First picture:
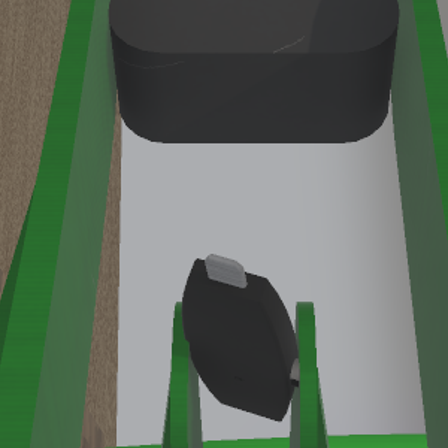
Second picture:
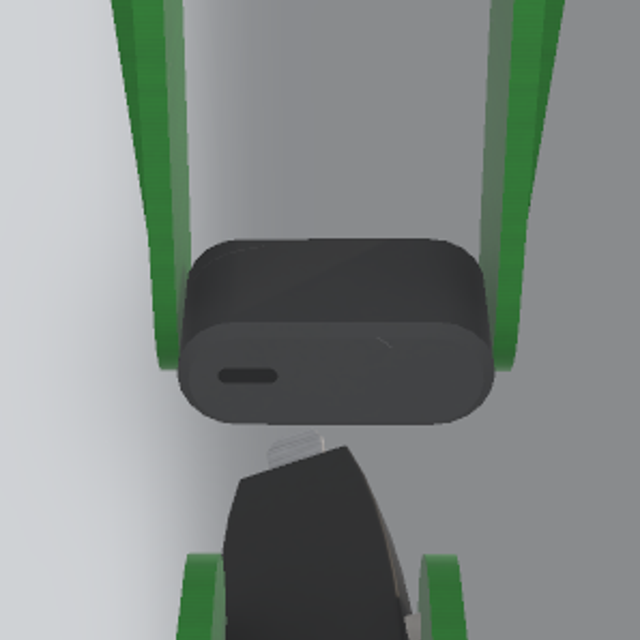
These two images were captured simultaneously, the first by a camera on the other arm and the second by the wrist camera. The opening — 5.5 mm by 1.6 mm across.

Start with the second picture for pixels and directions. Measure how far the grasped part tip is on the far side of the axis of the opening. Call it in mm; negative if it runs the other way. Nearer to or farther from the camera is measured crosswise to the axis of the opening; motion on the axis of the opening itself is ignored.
-7

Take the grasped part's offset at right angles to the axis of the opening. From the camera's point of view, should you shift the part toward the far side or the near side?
The far side

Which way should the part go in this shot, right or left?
It should go left.

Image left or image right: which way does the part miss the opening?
Image right

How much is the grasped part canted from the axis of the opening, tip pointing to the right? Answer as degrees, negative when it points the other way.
-5

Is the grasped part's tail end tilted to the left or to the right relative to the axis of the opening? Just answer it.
Right

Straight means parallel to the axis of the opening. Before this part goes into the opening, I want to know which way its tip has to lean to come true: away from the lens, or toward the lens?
Away from the lens

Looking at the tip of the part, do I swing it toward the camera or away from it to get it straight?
Away

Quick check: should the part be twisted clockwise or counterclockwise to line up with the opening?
clockwise

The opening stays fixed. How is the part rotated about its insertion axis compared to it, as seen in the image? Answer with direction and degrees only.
counterclockwise 19 degrees

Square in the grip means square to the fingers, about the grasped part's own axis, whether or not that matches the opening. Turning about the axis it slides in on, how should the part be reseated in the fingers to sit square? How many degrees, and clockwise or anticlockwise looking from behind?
19 degrees clockwise

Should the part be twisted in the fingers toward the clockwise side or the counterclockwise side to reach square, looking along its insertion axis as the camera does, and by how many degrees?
the clockwise side, 19 degrees

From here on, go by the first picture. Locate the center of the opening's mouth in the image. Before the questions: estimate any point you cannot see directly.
(179, 111)

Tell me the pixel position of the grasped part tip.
(223, 260)

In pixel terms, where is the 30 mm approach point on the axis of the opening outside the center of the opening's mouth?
(188, 258)

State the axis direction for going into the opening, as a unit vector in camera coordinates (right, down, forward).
[0.00, -0.70, -0.71]

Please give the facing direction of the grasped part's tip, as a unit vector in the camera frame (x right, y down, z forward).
[-0.08, -0.65, -0.76]

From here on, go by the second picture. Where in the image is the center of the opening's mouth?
(247, 376)

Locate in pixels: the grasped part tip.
(294, 437)

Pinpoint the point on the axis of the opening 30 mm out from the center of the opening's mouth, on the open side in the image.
(235, 586)

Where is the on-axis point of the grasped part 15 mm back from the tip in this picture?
(308, 562)

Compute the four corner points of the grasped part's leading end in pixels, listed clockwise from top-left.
(272, 440), (313, 427), (316, 433), (275, 446)

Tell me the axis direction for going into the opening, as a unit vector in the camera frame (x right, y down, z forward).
[0.02, -0.63, 0.78]

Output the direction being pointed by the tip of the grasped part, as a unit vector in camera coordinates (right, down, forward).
[-0.07, -0.68, 0.73]

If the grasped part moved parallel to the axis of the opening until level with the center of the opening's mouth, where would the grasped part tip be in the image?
(297, 312)

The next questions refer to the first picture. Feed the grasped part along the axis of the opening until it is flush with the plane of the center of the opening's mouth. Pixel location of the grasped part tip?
(220, 162)
